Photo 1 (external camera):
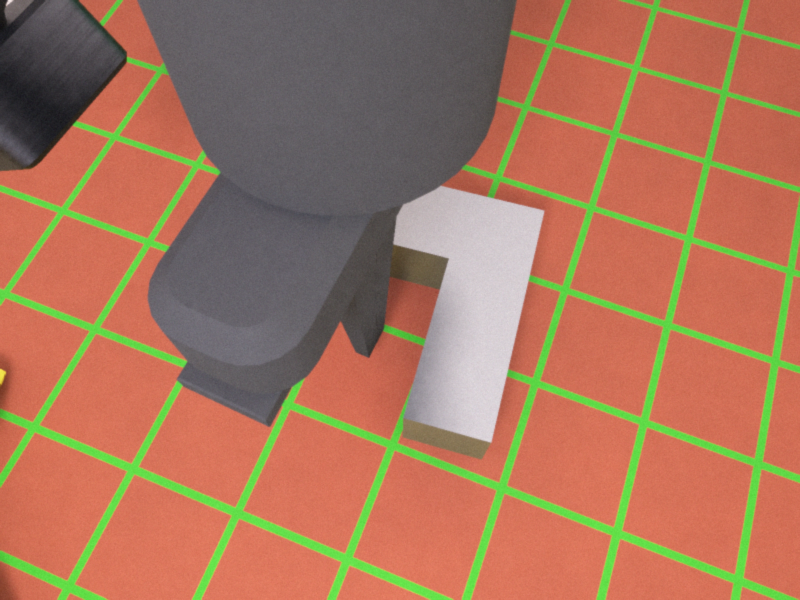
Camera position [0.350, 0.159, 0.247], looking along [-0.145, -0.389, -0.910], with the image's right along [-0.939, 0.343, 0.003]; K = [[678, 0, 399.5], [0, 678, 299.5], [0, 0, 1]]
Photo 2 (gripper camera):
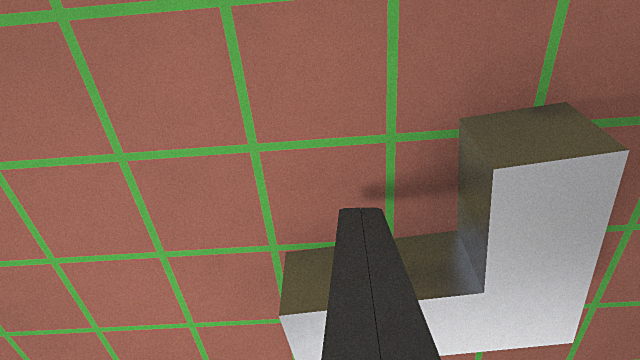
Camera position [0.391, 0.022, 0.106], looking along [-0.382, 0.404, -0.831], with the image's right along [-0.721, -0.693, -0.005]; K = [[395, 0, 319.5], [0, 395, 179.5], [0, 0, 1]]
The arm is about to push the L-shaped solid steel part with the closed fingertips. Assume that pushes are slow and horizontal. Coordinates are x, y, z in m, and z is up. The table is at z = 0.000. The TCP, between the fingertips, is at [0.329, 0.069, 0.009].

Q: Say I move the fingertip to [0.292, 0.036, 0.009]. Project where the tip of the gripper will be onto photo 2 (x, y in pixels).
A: [516, 218]

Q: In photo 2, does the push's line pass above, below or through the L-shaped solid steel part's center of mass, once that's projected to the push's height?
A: Above it

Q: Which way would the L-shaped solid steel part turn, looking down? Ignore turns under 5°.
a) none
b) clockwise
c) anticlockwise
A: b
